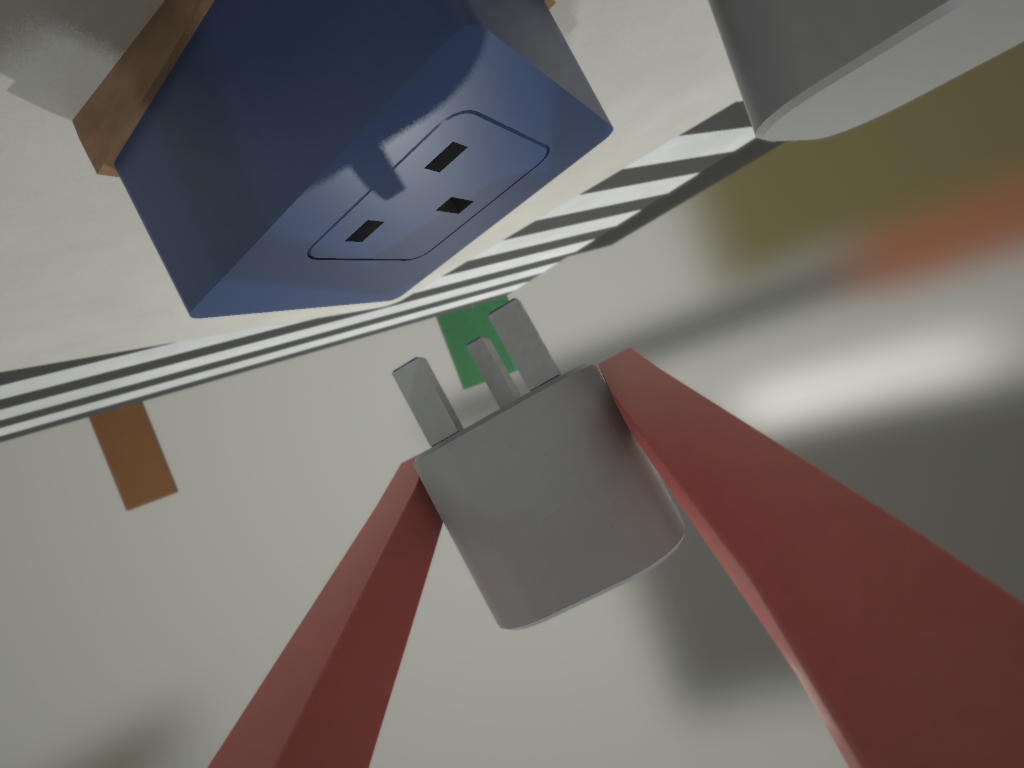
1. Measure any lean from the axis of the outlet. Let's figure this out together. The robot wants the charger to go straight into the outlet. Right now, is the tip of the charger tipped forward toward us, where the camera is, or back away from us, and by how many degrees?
Back away from us, 2 degrees.
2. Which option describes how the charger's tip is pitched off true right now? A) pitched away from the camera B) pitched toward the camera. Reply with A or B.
A
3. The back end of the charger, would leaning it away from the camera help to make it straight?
Yes
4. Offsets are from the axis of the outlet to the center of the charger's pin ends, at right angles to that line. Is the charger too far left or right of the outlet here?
left
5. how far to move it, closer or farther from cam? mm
closer, 9.7 mm
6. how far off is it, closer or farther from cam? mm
farther, 9.7 mm
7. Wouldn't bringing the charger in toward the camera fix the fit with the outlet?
Yes
